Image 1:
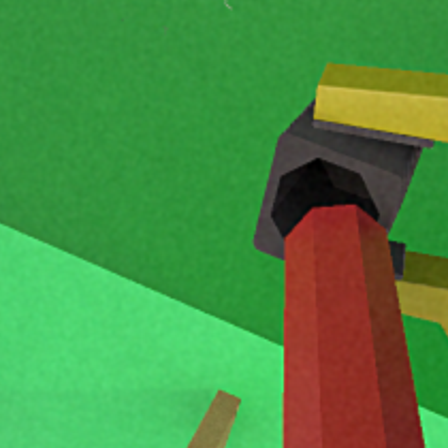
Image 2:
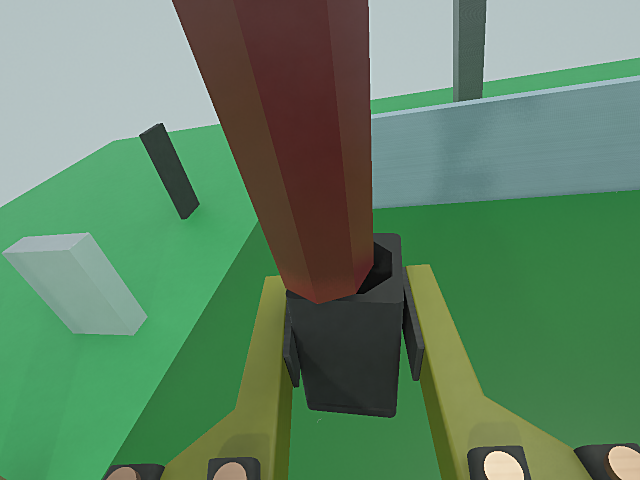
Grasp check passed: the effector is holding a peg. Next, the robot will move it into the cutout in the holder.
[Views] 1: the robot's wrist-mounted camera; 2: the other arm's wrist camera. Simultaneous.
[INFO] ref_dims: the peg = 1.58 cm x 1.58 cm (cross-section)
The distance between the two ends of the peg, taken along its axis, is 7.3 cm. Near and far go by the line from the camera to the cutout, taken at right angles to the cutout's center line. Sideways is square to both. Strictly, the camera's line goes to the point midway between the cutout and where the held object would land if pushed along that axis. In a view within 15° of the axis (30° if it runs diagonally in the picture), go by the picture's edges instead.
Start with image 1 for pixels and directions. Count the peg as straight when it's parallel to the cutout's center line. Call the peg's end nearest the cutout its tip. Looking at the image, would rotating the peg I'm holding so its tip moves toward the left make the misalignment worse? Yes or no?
Yes
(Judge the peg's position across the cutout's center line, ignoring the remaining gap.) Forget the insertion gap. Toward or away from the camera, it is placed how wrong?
Too far away from the camera
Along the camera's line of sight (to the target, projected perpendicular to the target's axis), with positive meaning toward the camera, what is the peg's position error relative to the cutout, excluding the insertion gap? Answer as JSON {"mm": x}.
{"mm": -2.6}
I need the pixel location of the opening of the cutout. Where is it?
(323, 215)
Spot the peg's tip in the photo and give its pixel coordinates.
(336, 249)
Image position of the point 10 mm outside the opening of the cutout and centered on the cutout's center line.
(307, 240)
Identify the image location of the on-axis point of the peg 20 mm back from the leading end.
(342, 321)
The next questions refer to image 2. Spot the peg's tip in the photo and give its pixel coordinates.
(325, 264)
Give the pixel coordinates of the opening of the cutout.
(347, 262)
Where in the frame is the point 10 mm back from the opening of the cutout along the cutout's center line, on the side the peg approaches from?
(345, 218)
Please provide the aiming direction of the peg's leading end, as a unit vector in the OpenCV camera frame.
[0.13, 0.61, 0.78]
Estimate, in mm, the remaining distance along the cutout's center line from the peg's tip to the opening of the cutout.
2.6 mm
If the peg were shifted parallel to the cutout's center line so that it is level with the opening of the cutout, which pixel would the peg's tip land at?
(327, 275)
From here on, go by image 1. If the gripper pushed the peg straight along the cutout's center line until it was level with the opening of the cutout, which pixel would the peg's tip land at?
(340, 242)
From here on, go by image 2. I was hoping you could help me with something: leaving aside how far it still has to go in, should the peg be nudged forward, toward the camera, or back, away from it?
back
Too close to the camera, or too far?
Too close.
